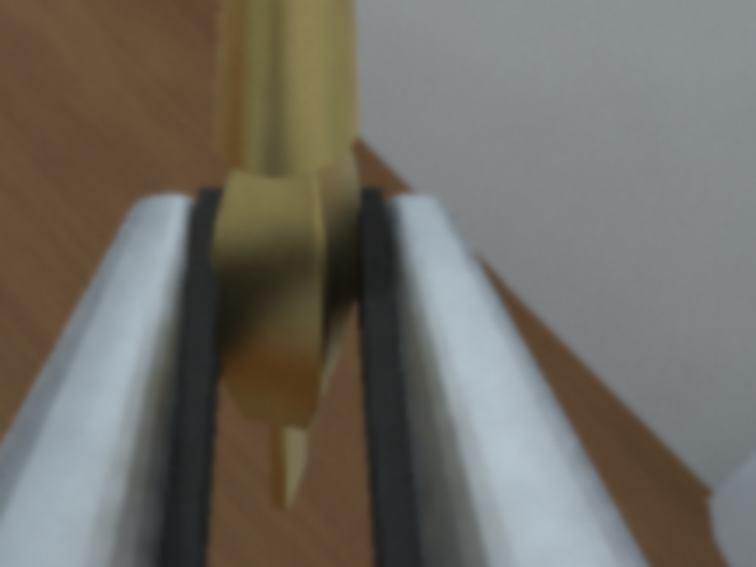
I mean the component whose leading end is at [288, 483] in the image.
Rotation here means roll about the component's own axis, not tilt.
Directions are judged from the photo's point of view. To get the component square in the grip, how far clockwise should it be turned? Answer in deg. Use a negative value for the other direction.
-15
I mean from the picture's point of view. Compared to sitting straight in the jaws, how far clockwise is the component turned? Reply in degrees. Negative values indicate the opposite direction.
+15
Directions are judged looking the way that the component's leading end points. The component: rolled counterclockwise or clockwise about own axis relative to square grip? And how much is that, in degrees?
Clockwise, 15 deg
